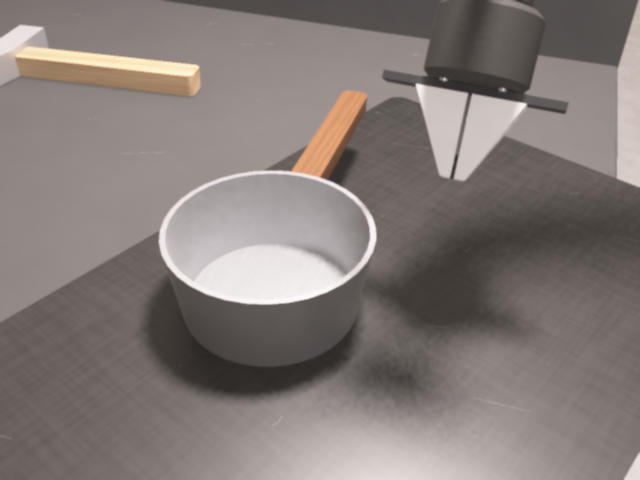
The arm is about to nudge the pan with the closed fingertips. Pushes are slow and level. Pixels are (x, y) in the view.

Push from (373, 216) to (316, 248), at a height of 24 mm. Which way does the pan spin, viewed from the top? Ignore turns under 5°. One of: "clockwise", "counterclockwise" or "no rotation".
no rotation
